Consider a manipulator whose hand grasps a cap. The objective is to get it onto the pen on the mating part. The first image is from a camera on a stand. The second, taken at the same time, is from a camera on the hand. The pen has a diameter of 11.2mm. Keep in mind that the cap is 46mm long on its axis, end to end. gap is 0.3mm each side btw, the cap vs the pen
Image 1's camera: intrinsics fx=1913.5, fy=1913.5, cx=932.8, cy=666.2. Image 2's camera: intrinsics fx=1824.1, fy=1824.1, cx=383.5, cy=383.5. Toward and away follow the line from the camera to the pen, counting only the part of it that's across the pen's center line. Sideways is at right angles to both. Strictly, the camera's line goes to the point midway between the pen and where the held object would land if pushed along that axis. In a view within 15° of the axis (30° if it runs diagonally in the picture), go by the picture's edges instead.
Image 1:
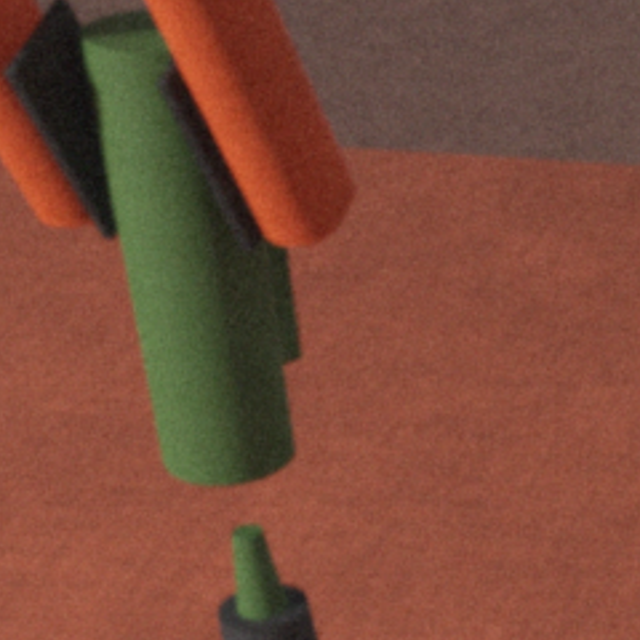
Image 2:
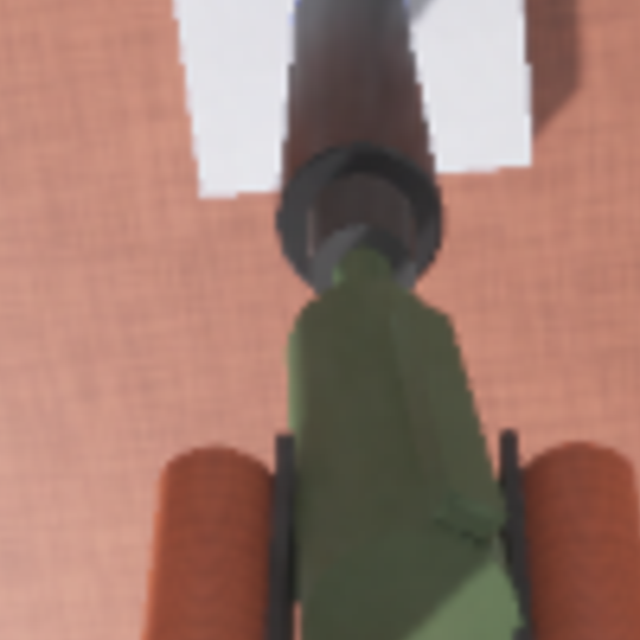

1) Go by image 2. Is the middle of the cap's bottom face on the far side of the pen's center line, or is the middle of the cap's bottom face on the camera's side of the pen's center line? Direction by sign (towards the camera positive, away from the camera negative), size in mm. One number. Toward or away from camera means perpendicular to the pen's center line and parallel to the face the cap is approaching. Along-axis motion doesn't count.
0.0
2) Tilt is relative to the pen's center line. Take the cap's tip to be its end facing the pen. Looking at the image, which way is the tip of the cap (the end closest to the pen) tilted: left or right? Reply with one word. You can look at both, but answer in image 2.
left
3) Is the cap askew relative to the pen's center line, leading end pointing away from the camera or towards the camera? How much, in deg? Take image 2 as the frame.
0°
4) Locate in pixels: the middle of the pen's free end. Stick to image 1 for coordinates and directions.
(247, 531)
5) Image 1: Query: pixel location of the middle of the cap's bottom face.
(230, 456)
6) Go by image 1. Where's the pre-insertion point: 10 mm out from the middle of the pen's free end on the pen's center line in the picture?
(230, 452)
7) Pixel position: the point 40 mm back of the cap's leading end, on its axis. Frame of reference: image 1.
(169, 96)
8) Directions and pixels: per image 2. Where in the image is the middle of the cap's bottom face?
(366, 352)
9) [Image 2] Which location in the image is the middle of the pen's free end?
(365, 313)
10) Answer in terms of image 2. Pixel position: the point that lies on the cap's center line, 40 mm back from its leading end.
(402, 580)
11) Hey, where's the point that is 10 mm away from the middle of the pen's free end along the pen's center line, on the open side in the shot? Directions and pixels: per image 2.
(367, 354)
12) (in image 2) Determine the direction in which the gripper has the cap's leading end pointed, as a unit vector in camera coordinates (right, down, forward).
[-0.07, -0.39, 0.92]
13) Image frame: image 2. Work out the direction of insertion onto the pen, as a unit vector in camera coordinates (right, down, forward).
[-0.03, -0.39, 0.92]
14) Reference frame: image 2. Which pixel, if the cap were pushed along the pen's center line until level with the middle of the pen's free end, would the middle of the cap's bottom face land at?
(364, 313)
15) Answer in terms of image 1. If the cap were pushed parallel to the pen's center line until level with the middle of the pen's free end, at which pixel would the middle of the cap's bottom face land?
(246, 531)
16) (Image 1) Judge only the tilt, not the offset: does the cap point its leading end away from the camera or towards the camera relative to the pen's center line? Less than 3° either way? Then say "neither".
neither
